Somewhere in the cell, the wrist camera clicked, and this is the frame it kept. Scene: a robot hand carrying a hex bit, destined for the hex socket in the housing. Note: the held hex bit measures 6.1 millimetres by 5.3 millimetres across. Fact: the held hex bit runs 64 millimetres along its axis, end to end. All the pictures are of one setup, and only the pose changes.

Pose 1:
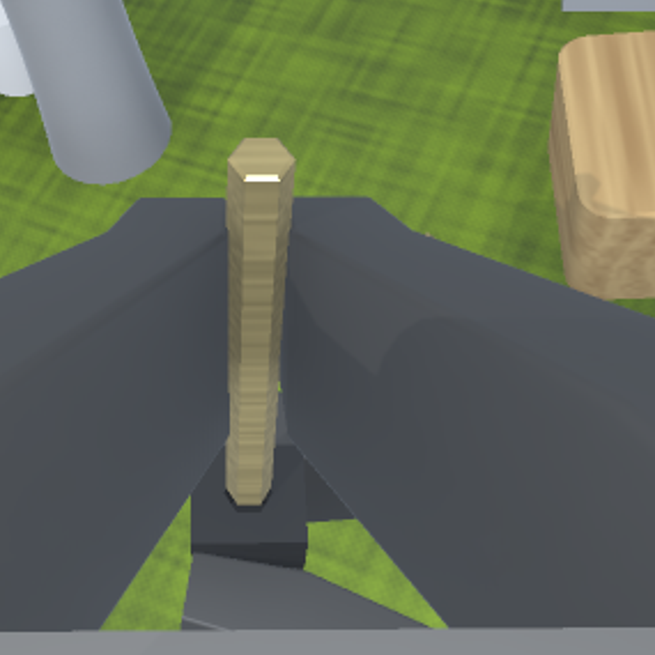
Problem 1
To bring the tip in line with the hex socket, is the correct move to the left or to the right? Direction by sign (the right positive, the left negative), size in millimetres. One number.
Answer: 0.0

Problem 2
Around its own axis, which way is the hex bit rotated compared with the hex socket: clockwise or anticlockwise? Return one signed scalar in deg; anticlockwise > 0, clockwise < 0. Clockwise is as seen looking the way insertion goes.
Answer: 0

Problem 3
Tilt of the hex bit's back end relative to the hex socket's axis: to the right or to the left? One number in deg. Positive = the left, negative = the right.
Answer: 0
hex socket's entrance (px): (248,492)

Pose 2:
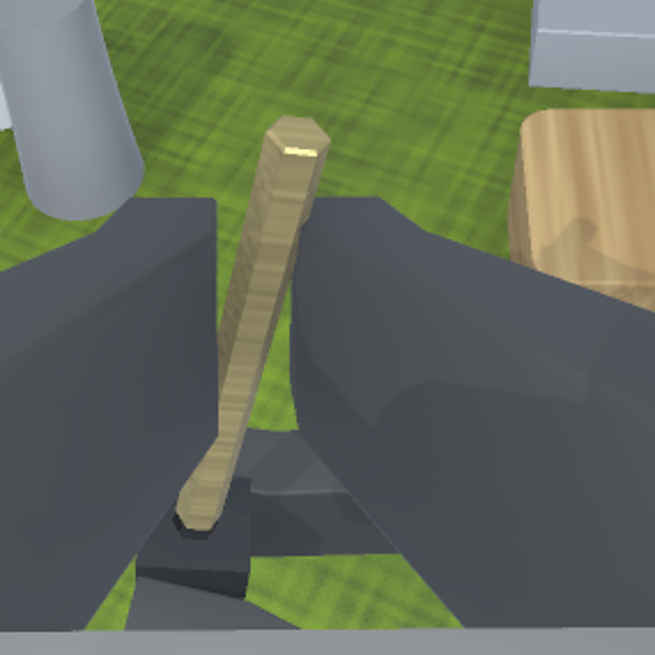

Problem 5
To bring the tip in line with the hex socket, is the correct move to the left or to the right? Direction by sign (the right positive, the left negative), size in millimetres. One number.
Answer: -0.3

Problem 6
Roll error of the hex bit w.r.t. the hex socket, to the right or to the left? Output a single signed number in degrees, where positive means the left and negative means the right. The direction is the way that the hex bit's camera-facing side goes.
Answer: -2

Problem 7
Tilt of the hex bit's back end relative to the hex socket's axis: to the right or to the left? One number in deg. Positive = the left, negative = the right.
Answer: -5
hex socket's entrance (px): (195,520)
